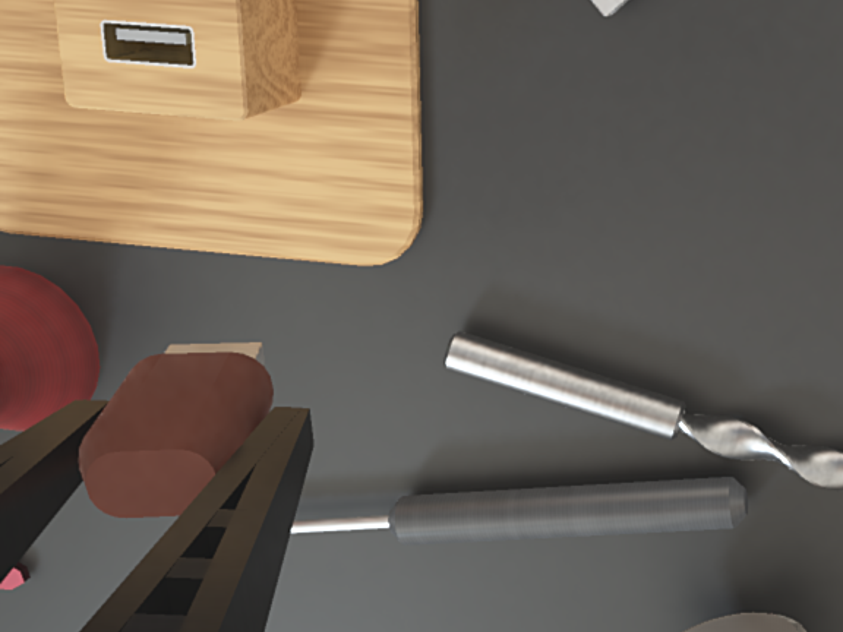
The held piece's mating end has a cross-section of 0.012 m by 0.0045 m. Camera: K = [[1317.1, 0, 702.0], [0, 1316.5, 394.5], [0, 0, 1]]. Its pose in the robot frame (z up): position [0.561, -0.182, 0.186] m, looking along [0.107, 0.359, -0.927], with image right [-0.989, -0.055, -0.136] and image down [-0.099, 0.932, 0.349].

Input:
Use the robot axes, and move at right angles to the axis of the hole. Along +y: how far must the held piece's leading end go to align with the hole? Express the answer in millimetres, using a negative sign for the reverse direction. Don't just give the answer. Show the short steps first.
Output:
Move toward the bottom of the picture ≈ -40.4 mm, along [-0.43, 0.90, 0.00]
Move to the far side ≈ -7.3 mm, along [0.90, 0.43, 0.00]
y: -40.4 × 0.9 + -7.3 × 0.43 = -39.5 mm
Answer: -39.5

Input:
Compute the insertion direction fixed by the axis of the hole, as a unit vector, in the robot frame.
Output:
[0.00, 0.00, -1.00]

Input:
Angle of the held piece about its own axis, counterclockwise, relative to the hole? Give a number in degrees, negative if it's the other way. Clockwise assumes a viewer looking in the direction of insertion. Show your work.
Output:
Across its tip, its midline runs from (170,360) to (264,357)
Matched to the hole, that would run from (170,358) to (264,358)
So it's rolled about 1° counterclockwise
Answer: +1

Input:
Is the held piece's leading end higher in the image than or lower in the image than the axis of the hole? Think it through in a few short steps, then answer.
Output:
Tip at (217,358), hole at (148,44)
Gap along the axis ≈ 9.1 mm
Pushed straight in, it lands at (248,338)
Its miss has a component of 310.0 px toward the bottom of the picture
Scale that way ≈ 7.68 px/mm
Offset = 310.0 / 7.68 = 40.4 mm
Answer: Lower

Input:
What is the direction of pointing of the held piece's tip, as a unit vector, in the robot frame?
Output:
[0.30, 0.01, -0.95]

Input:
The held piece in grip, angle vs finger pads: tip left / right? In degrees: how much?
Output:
Left, 12°

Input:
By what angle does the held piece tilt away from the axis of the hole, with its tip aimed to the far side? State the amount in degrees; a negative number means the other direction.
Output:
+16

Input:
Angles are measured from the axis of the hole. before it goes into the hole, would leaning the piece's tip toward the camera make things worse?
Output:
no

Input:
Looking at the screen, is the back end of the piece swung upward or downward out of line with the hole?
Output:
downward

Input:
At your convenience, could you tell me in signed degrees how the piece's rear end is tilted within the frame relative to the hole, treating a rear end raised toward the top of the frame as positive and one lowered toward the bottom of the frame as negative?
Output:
-7°

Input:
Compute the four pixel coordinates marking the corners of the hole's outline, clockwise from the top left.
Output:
(102,22), (191,28), (194,65), (106,59)

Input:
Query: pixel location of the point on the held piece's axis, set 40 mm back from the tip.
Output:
(153,481)

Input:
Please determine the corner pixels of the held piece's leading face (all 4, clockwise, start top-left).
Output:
(168,344), (262,341), (265,373), (172,375)

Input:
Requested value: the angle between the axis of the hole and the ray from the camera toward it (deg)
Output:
30°
